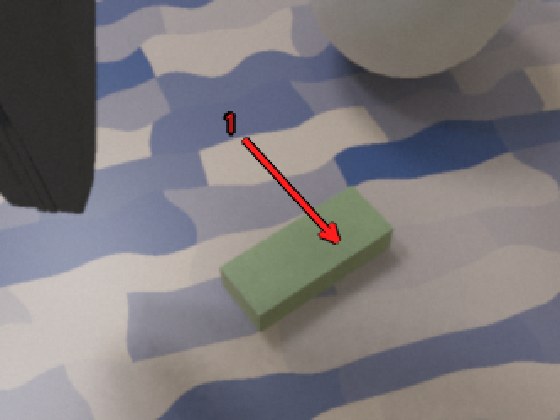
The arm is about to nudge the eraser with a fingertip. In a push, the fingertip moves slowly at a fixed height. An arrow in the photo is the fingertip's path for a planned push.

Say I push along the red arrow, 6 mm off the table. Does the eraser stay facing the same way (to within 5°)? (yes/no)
no
